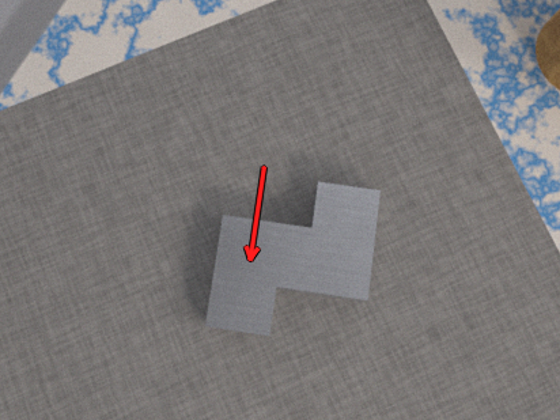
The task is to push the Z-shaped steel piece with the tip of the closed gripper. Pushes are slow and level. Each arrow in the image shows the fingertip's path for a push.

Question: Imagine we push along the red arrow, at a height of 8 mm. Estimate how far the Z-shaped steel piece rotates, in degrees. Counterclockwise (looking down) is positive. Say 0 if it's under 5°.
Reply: 27
